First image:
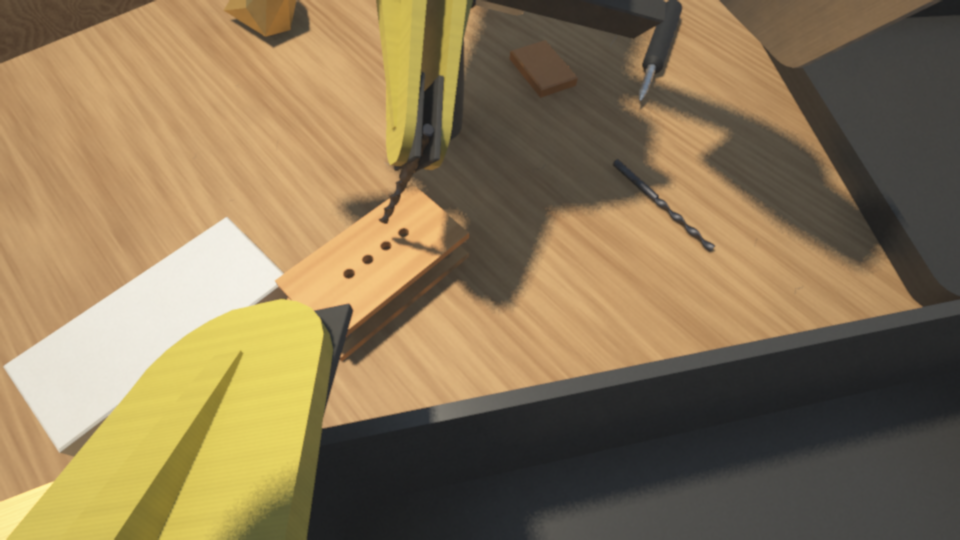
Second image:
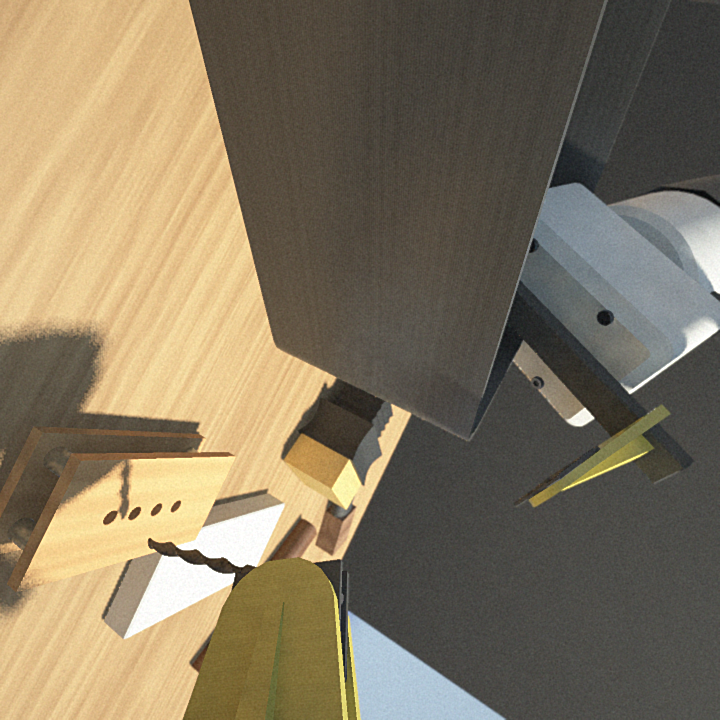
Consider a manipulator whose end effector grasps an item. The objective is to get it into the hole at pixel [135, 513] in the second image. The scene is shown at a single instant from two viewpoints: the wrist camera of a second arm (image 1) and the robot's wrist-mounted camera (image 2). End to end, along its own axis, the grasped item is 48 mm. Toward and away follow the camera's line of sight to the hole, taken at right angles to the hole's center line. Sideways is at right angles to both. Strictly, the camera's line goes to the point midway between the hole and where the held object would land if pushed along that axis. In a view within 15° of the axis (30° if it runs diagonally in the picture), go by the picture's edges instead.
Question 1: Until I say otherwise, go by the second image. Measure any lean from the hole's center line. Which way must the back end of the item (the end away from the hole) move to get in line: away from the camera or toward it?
Away from the camera

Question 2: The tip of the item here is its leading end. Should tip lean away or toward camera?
toward

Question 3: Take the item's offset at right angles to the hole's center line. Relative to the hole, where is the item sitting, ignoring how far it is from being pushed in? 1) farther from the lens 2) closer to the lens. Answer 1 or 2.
2

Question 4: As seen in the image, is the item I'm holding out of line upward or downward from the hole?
downward

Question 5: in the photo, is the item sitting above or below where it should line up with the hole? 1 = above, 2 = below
2

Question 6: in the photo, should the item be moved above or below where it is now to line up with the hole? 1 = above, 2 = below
1

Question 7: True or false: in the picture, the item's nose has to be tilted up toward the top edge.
True

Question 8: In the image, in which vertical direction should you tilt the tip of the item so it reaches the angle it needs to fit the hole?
Up
